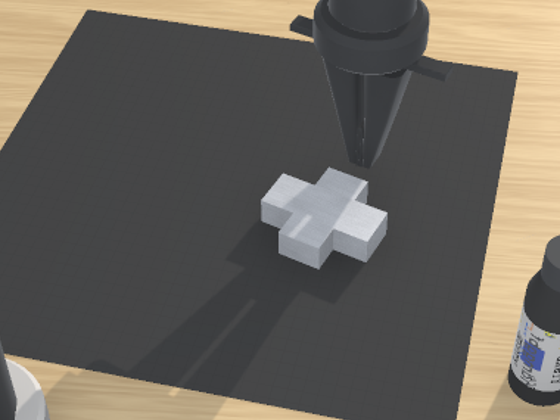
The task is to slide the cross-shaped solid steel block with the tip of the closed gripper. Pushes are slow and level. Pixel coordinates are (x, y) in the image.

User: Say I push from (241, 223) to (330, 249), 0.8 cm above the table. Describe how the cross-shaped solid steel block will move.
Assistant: It slides, and turns counterclockwise by about 40° (seen from above).

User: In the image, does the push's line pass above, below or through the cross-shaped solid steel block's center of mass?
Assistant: Below it

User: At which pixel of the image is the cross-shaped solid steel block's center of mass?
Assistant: (323, 217)

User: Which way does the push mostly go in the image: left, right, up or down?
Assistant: right
